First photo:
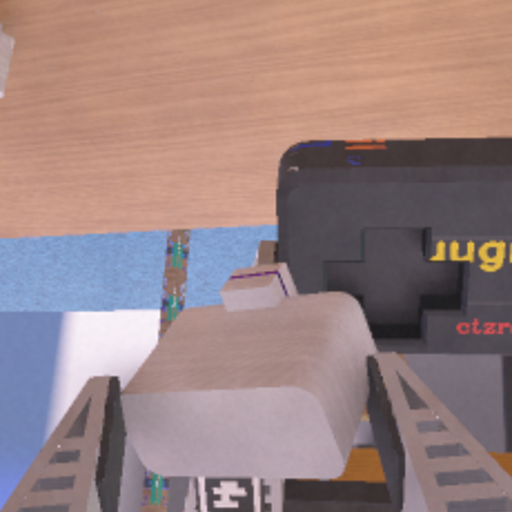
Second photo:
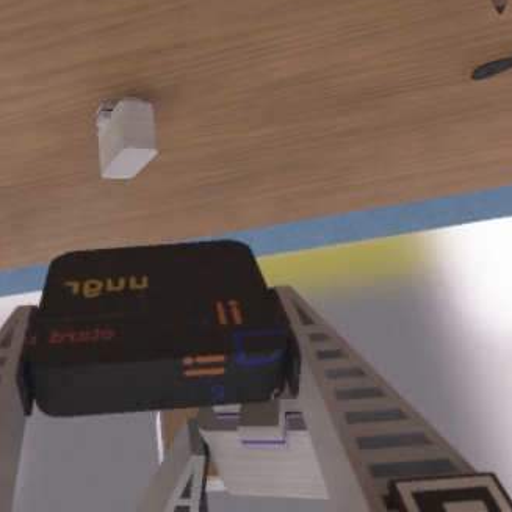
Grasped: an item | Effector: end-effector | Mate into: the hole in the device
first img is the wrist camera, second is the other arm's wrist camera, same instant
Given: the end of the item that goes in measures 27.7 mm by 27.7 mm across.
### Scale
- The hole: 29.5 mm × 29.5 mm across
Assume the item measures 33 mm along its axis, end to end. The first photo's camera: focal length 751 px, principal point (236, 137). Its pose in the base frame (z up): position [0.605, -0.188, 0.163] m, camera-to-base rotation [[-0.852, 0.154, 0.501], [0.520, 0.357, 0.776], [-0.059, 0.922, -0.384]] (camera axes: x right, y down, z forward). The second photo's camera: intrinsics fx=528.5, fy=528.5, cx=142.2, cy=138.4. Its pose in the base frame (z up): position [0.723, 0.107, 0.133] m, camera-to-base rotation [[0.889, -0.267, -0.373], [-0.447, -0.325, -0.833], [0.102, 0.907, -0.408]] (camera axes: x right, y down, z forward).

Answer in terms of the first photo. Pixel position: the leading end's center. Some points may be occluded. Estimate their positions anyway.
(284, 319)
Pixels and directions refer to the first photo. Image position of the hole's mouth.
(394, 289)
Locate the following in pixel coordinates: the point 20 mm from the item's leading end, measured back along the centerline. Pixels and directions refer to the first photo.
(249, 385)
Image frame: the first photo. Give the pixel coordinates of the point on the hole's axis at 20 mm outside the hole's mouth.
(404, 350)
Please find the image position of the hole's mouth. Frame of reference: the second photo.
(173, 354)
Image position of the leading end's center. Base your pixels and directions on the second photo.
(261, 383)
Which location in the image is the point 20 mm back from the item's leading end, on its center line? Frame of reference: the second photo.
(281, 435)
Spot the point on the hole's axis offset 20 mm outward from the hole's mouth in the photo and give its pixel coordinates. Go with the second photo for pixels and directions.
(177, 414)
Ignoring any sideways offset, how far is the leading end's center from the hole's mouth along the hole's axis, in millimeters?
13.9 mm
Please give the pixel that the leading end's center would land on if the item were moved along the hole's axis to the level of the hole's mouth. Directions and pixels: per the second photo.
(261, 341)
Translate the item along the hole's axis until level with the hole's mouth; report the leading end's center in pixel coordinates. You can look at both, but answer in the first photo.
(286, 279)
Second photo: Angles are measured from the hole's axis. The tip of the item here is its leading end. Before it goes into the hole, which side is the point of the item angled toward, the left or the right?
It's angled toward the left.
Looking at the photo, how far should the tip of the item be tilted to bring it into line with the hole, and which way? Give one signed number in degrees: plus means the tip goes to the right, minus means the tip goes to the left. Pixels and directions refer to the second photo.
16°
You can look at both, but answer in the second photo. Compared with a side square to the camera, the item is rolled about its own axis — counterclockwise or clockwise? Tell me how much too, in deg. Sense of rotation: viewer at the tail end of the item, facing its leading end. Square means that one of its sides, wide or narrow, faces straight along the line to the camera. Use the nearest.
21° counterclockwise
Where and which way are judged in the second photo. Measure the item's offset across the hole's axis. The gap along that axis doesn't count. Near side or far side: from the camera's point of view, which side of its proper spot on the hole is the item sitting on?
Far side
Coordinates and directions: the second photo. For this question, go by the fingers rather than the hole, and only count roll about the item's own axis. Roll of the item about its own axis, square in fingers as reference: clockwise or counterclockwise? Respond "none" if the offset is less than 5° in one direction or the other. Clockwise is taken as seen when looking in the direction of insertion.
Counterclockwise
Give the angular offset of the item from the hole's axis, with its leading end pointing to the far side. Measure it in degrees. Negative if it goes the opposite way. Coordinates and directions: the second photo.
-3
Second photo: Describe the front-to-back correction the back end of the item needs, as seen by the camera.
Leaning toward the camera
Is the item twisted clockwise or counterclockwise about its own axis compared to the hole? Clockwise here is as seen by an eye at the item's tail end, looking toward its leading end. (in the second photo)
Counterclockwise
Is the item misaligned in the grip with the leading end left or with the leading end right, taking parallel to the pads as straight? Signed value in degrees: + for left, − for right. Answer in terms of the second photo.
25
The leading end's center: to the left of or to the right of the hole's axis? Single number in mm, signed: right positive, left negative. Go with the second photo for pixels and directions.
23.1
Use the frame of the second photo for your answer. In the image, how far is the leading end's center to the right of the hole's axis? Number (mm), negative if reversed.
23.1
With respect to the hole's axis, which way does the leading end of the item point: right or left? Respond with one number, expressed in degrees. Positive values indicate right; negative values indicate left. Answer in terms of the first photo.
16
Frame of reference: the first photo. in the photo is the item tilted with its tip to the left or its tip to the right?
right
